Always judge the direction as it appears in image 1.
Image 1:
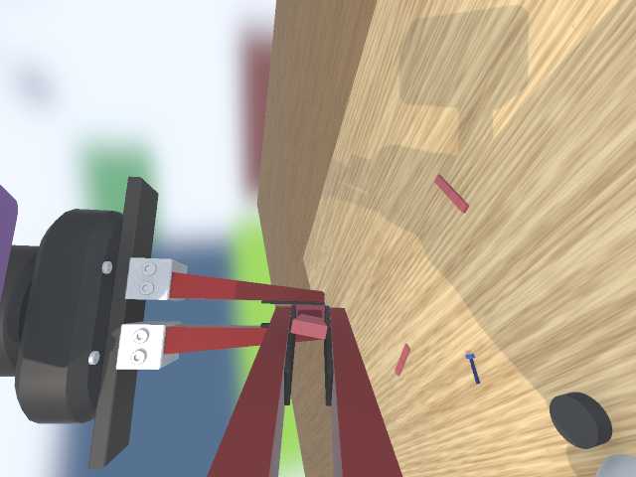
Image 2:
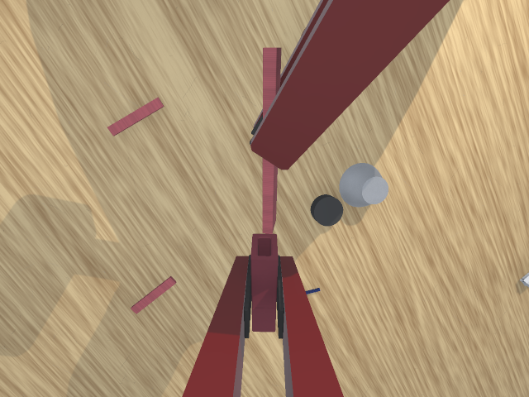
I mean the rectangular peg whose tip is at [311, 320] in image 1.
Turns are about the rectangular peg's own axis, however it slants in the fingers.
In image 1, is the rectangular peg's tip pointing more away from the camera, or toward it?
away

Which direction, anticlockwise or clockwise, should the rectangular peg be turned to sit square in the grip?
anticlockwise
